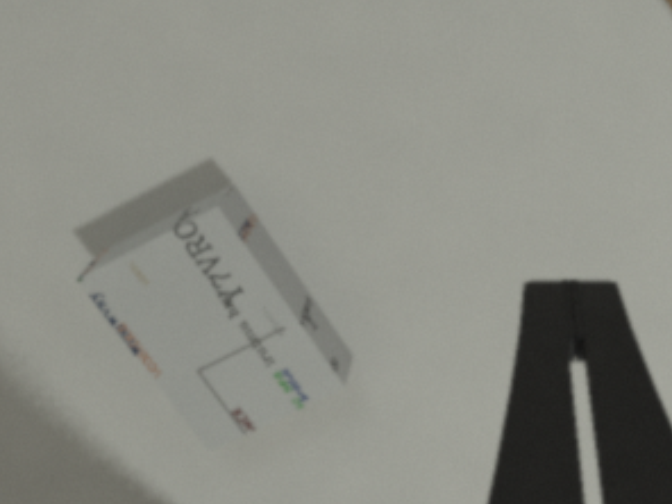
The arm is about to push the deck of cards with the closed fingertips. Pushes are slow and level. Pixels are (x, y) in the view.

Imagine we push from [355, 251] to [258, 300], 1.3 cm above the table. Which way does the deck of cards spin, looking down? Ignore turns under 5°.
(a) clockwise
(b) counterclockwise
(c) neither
c
